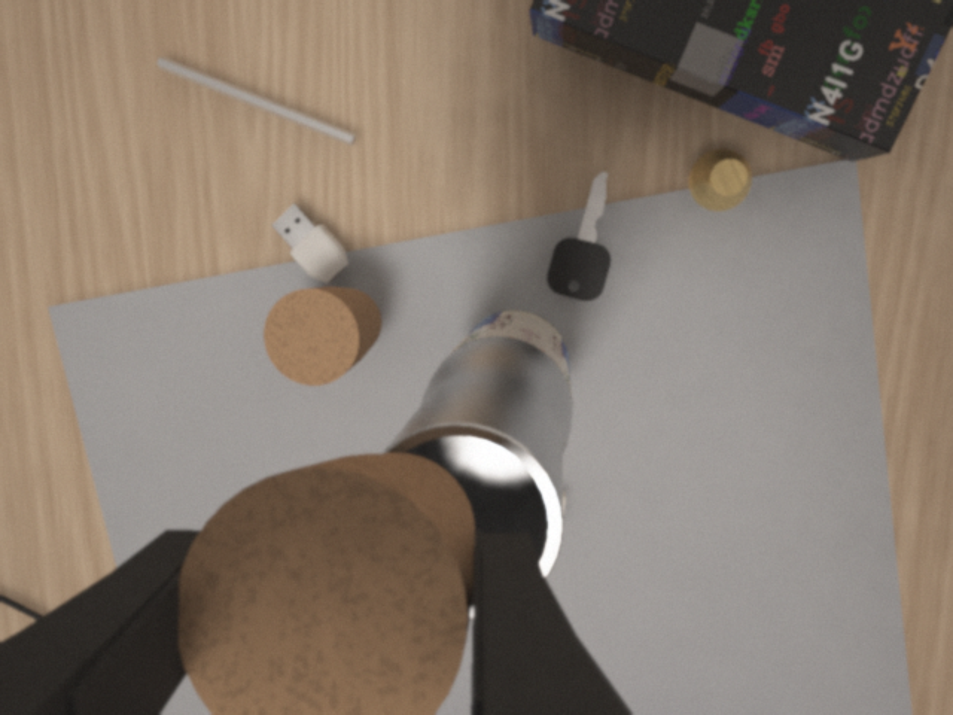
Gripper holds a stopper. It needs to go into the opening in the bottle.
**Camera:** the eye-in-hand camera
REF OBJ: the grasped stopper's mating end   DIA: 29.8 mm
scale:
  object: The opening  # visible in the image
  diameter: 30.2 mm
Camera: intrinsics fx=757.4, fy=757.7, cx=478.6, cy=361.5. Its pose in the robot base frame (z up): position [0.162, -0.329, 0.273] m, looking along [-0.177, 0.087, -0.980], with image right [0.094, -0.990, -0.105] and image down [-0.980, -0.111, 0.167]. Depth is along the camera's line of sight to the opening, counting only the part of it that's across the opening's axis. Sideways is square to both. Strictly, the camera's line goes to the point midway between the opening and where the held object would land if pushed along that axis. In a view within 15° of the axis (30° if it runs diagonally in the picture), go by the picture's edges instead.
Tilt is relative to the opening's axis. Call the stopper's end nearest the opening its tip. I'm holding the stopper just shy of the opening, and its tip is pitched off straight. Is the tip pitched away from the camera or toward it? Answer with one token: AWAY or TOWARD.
AWAY

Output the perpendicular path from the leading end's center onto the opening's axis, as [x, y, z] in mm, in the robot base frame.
[1.0, -9.6, 0.0]

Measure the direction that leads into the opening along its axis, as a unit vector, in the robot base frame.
[0.00, 0.00, -1.00]

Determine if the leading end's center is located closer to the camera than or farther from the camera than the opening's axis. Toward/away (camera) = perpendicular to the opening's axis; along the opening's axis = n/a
Farther

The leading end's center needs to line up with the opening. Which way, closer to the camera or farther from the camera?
Closer

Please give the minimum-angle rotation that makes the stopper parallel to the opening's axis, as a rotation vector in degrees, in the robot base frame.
[0, -11, 0]

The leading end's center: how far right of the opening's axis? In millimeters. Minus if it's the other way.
-8.8
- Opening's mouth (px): [458, 523]
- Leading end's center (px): [397, 530]
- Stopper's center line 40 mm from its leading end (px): [330, 604]
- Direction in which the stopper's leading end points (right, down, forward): [0.08, 0.02, 1.00]
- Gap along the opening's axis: 3.8 mm
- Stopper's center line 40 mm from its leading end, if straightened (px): [322, 668]
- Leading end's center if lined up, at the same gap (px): [455, 532]
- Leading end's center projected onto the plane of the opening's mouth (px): [402, 522]
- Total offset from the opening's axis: 9.6 mm
